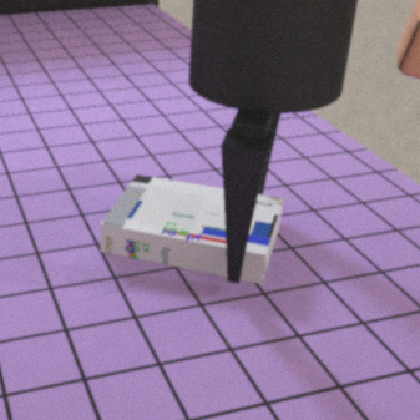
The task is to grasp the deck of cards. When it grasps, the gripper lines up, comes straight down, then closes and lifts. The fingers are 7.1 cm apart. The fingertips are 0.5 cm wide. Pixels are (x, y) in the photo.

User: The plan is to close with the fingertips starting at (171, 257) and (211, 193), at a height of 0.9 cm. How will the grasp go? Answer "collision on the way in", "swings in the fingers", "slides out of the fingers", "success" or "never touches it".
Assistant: success
